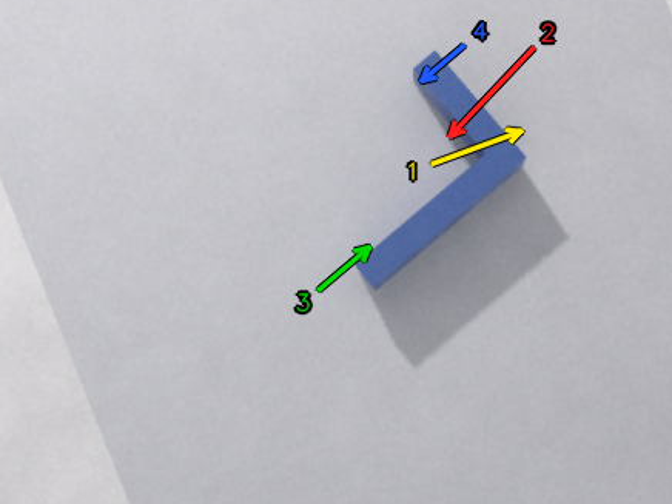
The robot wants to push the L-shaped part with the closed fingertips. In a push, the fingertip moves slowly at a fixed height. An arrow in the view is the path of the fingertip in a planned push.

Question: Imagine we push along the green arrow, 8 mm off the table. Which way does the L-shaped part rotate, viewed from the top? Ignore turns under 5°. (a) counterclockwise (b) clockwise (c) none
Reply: c
